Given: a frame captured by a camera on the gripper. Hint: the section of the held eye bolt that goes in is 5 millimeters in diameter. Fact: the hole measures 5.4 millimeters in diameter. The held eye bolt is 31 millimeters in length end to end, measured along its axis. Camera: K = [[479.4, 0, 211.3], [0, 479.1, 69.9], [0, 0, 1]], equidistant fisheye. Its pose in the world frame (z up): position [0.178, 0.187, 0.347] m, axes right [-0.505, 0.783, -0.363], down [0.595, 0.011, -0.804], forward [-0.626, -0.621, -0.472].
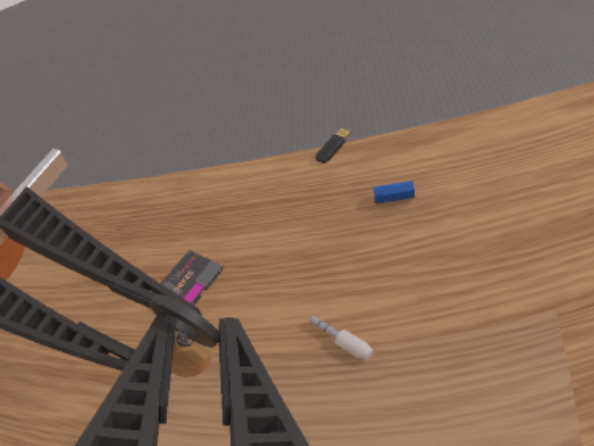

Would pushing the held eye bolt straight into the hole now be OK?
Yes. It's lined up and straight, so push it straight in.
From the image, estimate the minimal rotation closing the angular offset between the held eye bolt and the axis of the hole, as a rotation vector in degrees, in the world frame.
[0, 0, 0]
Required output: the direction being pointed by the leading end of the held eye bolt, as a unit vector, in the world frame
[0.00, -0.45, -0.89]
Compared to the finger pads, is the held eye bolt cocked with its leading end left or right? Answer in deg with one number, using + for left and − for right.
0
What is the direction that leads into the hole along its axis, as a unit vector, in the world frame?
[0.00, -0.45, -0.89]
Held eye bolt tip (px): (185, 338)
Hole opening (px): (185, 338)
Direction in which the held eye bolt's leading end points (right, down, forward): [-0.03, 0.71, 0.70]
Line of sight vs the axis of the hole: 13°
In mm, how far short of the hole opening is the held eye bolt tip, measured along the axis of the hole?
Hard to tell when looking along the axis: probably 0 to 3 mm. A side view would settle it.
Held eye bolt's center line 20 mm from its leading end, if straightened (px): (184, 322)
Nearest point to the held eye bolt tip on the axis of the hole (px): (185, 338)
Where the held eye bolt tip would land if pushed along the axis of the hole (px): (185, 338)
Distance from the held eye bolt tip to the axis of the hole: 0.1 mm
